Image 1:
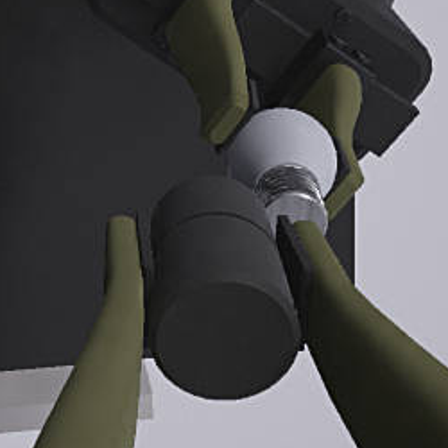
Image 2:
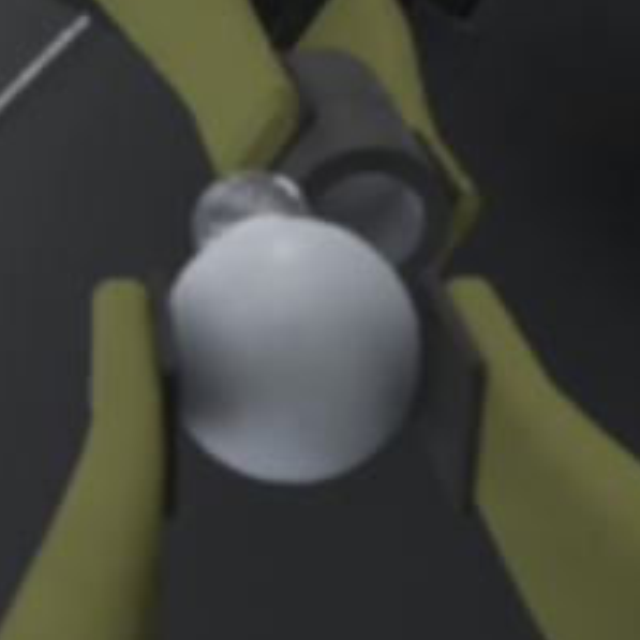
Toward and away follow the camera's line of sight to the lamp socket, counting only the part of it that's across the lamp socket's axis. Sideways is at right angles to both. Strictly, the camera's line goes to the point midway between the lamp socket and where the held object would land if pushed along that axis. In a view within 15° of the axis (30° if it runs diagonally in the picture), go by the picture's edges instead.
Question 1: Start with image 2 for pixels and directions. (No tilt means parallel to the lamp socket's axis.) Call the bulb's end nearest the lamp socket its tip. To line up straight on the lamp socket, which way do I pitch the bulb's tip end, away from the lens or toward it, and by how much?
Toward the lens, 4°
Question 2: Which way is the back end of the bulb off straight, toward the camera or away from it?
Toward the camera, by 4°.
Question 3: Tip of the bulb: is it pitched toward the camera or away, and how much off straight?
Away, 4°
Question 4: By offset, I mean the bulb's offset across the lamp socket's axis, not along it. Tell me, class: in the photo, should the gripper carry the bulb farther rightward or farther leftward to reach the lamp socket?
It should carry it farther rightward.
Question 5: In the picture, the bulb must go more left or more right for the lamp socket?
More right
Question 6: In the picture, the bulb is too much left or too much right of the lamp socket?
Too much left
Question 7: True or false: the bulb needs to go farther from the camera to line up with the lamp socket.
True
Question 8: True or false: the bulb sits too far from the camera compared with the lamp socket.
False
